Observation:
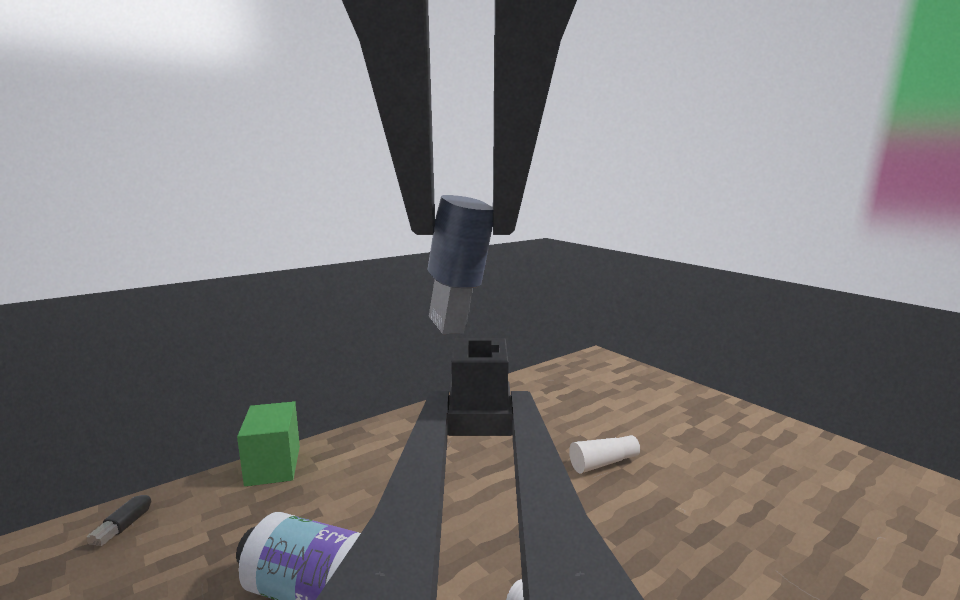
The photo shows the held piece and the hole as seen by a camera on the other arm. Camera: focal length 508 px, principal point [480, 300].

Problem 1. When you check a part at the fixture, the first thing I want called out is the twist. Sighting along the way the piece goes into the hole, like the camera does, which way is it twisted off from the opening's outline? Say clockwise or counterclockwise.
counterclockwise
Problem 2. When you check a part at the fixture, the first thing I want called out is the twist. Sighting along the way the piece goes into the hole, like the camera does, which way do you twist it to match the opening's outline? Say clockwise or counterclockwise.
clockwise
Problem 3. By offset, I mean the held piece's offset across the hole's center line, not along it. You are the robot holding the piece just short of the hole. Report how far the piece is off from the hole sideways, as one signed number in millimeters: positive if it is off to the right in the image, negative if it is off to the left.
-10.1 mm
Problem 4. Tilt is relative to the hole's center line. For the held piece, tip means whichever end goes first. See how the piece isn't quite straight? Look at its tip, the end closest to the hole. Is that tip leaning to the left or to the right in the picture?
Left
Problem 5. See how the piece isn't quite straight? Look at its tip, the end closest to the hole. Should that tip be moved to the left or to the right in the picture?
Right
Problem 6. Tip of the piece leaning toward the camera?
No
